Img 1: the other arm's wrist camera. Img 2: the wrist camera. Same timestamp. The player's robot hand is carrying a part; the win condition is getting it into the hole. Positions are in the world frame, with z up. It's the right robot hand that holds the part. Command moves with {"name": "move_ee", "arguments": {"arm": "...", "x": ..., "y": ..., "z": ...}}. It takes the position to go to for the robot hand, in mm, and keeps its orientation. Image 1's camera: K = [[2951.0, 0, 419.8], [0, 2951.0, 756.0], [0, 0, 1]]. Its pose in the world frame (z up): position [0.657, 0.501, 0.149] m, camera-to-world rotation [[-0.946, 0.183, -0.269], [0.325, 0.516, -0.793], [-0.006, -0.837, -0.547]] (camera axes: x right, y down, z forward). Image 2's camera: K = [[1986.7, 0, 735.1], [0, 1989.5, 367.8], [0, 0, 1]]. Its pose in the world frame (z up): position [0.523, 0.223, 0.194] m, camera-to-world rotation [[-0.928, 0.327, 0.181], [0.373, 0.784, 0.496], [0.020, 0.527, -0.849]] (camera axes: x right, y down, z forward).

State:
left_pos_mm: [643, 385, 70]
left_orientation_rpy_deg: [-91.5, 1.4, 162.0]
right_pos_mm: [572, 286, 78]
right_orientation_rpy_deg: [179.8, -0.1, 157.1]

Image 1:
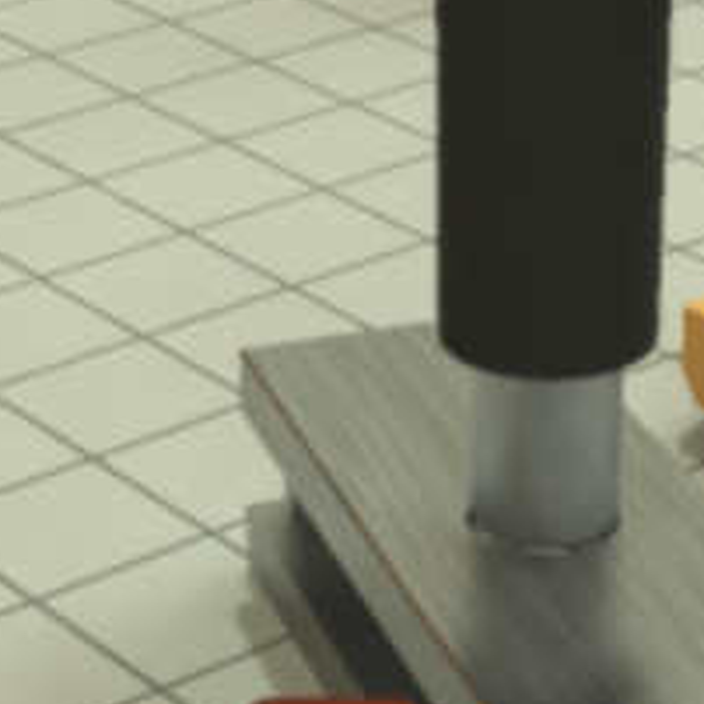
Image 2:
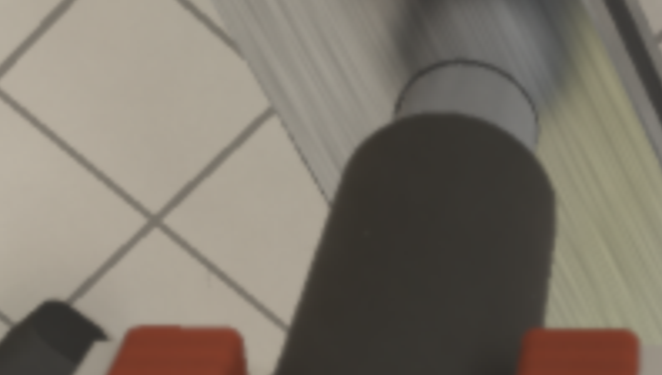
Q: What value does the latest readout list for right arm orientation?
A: [179.8, -0.1, 157.1]
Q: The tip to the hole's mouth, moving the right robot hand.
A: {"name": "move_ee", "arguments": {"arm": "right", "x": 572, "y": 286, "z": 78}}
